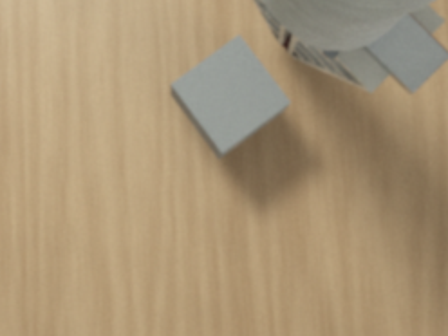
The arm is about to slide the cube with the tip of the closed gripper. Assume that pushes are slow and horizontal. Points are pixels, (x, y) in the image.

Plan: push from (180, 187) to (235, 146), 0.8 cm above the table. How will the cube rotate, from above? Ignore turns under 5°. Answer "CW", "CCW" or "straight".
CCW
